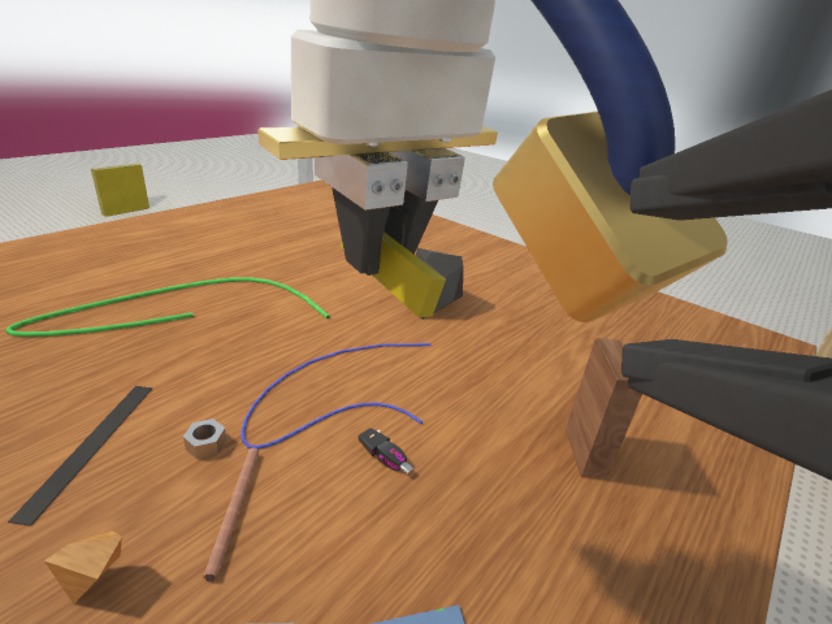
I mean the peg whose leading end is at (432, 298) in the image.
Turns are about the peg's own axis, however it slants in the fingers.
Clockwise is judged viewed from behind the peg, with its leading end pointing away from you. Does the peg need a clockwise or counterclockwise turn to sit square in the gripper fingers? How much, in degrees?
Clockwise, 11.8 degrees
